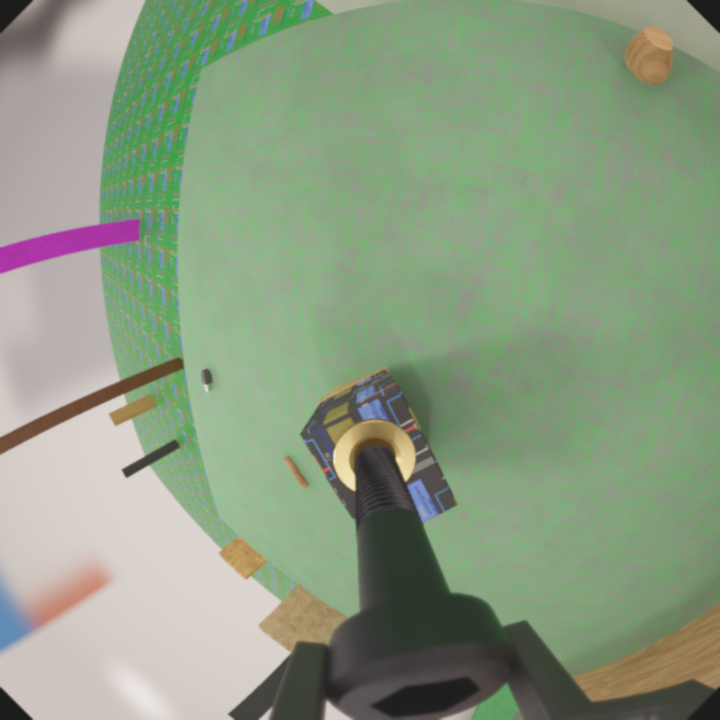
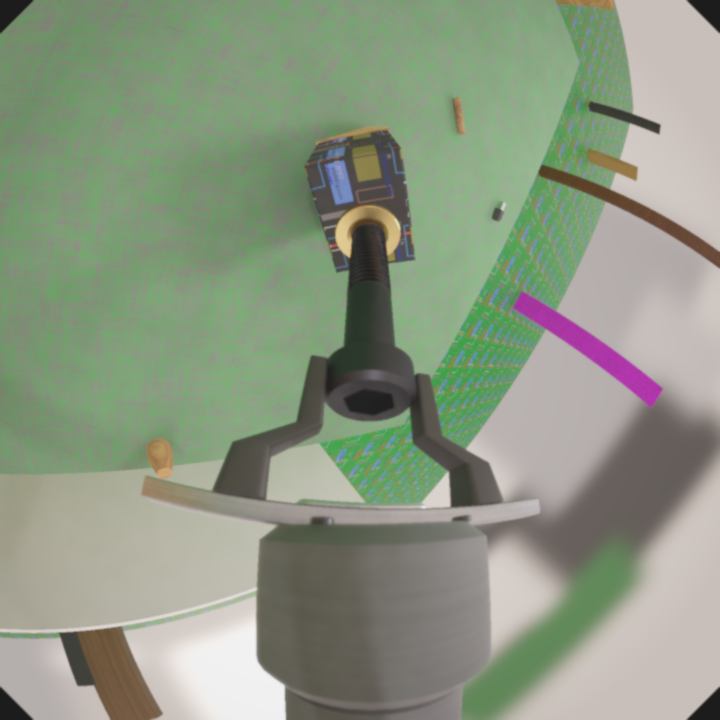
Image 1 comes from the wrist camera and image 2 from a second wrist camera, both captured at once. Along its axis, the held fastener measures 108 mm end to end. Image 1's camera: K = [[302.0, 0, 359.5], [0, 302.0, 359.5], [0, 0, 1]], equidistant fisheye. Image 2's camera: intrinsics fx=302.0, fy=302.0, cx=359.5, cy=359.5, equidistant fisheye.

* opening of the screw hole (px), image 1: (375, 460)
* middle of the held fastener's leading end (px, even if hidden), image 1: (375, 464)
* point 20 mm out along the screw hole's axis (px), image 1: (377, 478)
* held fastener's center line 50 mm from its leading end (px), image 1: (388, 524)
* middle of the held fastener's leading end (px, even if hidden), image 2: (368, 237)
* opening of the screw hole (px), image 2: (367, 235)
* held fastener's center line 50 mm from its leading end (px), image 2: (369, 289)
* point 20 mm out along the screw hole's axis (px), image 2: (369, 252)
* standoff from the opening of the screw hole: 3 mm
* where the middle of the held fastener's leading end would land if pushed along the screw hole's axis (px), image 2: (368, 234)
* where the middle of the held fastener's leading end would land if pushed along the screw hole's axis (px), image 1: (375, 461)
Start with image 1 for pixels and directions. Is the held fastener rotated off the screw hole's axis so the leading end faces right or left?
left
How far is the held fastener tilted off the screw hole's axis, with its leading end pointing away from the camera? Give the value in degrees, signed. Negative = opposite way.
+1
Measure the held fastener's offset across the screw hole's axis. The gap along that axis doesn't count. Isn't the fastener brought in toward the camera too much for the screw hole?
No
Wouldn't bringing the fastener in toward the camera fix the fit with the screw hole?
Yes
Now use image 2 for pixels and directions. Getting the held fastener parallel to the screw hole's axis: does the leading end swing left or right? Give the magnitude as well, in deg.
left, 2°
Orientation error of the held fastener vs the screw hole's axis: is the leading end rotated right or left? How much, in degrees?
right, 2°
